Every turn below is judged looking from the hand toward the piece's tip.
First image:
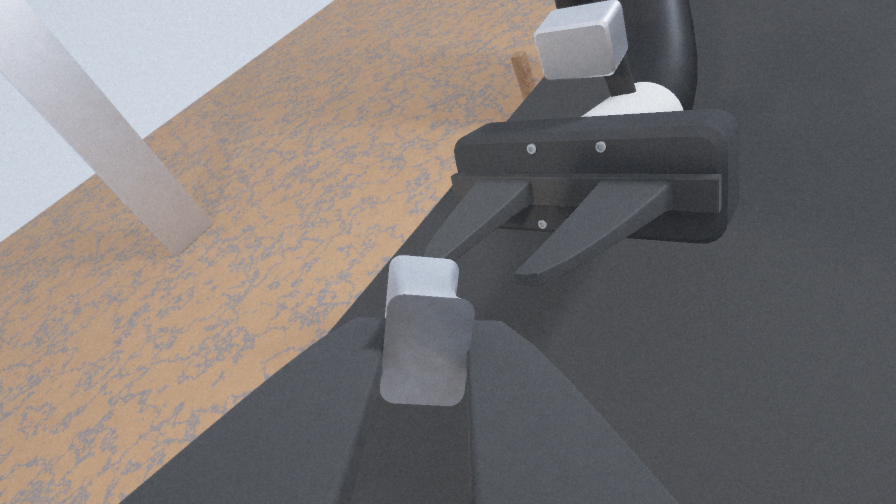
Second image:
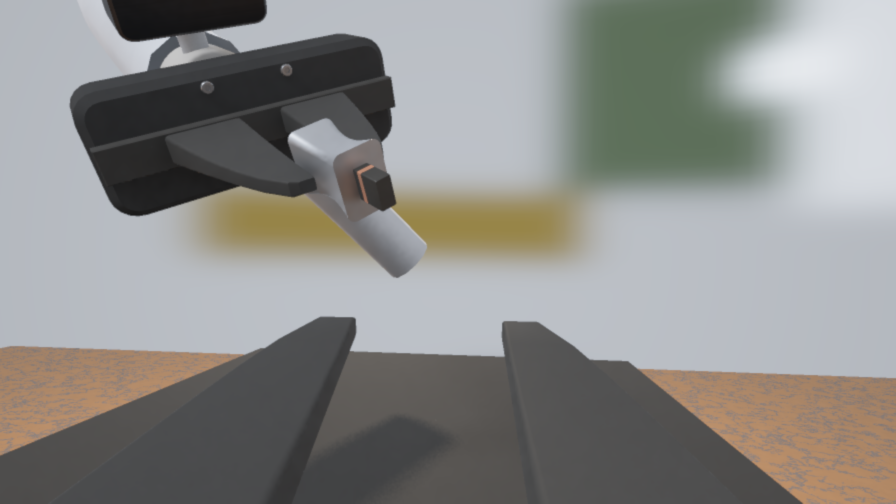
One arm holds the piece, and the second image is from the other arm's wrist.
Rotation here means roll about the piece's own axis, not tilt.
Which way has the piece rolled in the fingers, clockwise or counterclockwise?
clockwise
